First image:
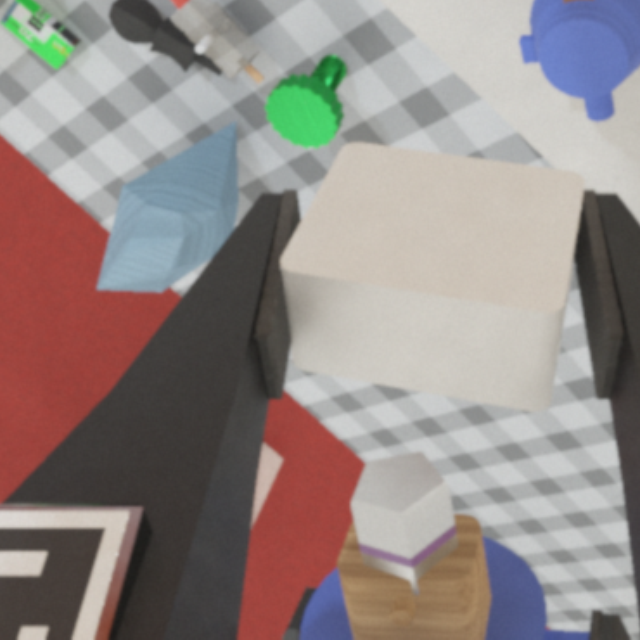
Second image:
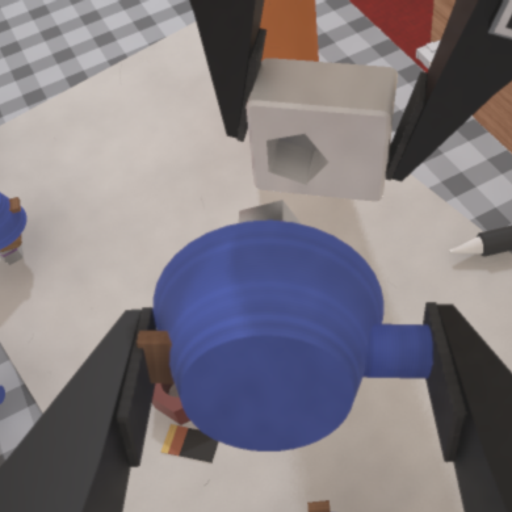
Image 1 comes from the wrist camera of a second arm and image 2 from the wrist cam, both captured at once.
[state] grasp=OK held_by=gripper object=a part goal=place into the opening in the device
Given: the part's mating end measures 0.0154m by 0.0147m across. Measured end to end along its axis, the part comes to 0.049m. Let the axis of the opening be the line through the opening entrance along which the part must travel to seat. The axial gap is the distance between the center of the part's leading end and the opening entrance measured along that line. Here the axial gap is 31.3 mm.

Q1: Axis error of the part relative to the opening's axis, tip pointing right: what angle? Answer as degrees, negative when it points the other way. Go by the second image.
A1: -8
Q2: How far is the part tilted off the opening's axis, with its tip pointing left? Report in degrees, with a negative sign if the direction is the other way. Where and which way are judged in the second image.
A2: 8
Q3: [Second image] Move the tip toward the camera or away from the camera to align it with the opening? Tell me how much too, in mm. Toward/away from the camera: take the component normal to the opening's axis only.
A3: away, 7 mm
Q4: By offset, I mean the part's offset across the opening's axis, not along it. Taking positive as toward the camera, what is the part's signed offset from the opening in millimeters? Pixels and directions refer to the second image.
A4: +7 mm
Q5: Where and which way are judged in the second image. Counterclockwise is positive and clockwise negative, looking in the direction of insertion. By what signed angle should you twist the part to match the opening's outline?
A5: +3°
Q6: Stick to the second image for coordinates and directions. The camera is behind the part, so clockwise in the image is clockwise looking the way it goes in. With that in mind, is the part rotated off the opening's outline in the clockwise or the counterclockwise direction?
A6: It's rotated off in the clockwise direction.
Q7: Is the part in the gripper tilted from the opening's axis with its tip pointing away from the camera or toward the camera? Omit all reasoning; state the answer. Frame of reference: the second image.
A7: away
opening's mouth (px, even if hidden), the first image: x=404, y=304
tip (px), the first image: x=397, y=480
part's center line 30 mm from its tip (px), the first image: x=423, y=620
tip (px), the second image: x=270, y=229
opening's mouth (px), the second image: x=294, y=159
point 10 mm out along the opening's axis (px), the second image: x=287, y=186
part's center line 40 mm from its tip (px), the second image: x=267, y=358
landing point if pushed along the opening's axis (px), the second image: x=295, y=135
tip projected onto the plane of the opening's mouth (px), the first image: x=393, y=341
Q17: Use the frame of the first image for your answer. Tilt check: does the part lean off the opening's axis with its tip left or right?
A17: left
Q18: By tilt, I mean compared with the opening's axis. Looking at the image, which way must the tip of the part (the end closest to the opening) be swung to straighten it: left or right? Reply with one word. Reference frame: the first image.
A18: right
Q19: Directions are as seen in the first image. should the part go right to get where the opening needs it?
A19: yes
